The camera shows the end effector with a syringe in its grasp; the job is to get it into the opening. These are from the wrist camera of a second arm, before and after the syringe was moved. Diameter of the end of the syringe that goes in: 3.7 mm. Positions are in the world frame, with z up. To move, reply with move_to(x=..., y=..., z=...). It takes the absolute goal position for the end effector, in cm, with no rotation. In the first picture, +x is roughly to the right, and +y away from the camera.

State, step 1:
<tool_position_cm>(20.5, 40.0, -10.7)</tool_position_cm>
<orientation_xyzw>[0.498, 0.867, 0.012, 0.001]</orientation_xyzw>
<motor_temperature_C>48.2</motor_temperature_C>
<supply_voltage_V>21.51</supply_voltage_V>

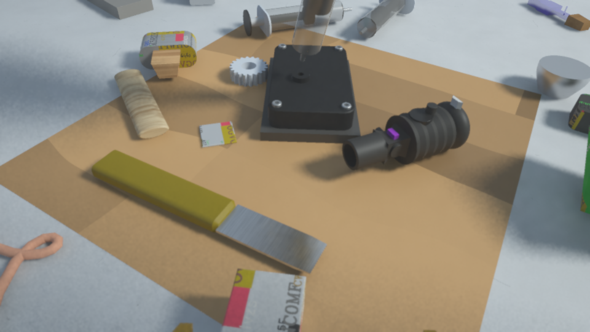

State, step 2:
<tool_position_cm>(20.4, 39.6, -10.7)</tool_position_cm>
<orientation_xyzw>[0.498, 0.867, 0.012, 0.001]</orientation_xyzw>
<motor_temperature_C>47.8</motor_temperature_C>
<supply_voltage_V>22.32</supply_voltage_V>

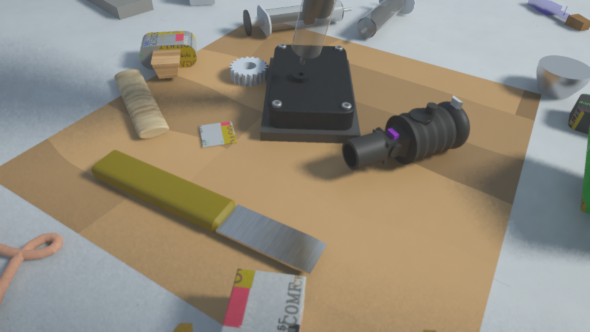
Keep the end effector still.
move_to(x=20.4, y=39.6, z=-10.7)
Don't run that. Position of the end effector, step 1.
(20.5, 40.0, -10.7)
